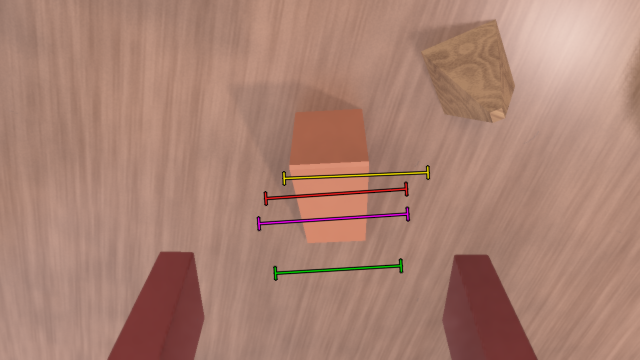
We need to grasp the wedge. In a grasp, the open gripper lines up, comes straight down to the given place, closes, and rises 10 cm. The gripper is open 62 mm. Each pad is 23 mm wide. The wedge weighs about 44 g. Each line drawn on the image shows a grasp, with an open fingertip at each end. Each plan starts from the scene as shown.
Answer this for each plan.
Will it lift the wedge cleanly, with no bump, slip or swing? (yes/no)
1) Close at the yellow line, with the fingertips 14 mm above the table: yes
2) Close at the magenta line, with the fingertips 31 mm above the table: no
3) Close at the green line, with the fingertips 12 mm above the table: no
